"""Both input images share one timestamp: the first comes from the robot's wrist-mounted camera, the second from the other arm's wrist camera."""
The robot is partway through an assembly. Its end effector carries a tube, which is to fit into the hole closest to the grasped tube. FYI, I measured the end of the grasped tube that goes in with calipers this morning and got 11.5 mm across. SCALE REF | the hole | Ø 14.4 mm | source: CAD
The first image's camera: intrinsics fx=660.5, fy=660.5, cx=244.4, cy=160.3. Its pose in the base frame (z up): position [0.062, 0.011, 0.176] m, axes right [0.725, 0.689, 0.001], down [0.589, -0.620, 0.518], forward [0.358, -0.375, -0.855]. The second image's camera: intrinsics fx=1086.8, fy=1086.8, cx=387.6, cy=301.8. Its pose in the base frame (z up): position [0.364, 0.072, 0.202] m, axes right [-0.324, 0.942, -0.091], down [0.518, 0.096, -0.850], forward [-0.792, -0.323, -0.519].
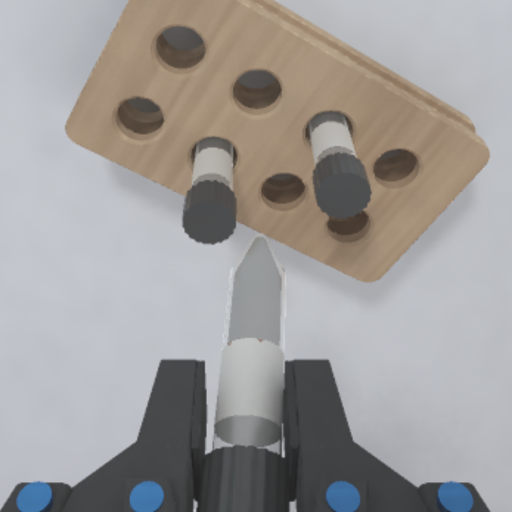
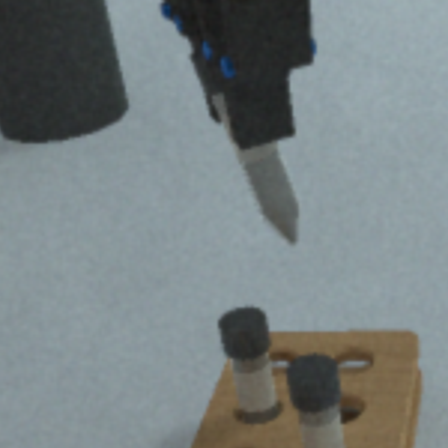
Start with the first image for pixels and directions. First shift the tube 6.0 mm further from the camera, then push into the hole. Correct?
Not yet. That move goes the wrong way. Tilt the tube's tail end 4 degrees to the right and 11 degrees nearer to the camera, pivoting on its tip. Move the tube 6.0 mm nearer to the camera. Then push it straight in.
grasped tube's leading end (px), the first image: (260, 237)
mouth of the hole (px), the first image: (257, 94)
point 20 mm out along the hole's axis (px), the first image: (258, 127)
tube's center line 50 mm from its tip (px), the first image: (245, 471)
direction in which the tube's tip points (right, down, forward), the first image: [0.07, -0.67, 0.74]
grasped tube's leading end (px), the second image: (294, 243)
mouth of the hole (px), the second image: (339, 408)
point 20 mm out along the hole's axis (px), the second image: (331, 354)
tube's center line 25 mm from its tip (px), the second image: (263, 165)
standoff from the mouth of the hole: 59.2 mm
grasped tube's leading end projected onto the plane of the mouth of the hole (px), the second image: (320, 414)
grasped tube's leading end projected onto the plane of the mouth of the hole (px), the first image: (256, 113)
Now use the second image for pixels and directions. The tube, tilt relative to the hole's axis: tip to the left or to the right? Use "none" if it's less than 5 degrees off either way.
right
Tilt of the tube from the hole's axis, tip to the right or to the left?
right
